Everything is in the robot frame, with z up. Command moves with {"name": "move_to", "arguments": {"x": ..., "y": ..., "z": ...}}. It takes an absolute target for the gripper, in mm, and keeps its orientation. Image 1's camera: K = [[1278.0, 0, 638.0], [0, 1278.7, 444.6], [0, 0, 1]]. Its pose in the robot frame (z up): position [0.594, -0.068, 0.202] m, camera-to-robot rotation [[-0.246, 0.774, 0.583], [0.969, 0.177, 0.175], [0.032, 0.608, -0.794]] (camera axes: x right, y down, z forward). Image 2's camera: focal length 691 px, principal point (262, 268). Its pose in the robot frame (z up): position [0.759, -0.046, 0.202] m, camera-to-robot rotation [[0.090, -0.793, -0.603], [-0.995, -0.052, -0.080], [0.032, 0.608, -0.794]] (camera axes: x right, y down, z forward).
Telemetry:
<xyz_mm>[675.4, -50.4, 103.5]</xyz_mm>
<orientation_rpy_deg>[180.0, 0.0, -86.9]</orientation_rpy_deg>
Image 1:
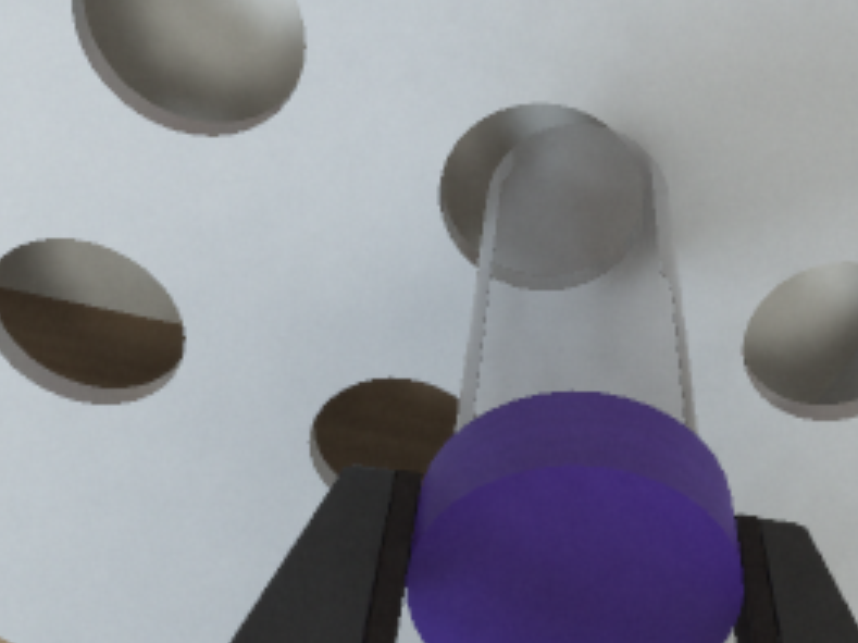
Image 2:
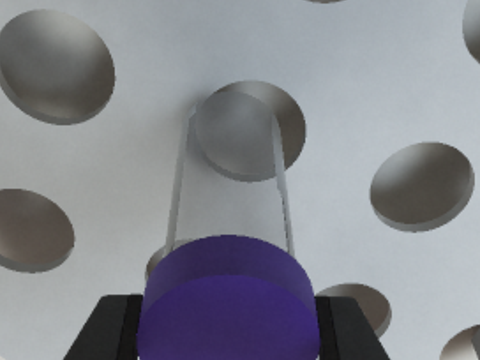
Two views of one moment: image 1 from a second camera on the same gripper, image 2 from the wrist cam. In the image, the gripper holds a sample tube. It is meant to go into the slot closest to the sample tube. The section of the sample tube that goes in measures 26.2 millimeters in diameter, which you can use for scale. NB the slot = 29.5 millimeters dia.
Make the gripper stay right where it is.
{"name": "move_to", "arguments": {"x": 675.4, "y": -50.4, "z": 103.5}}
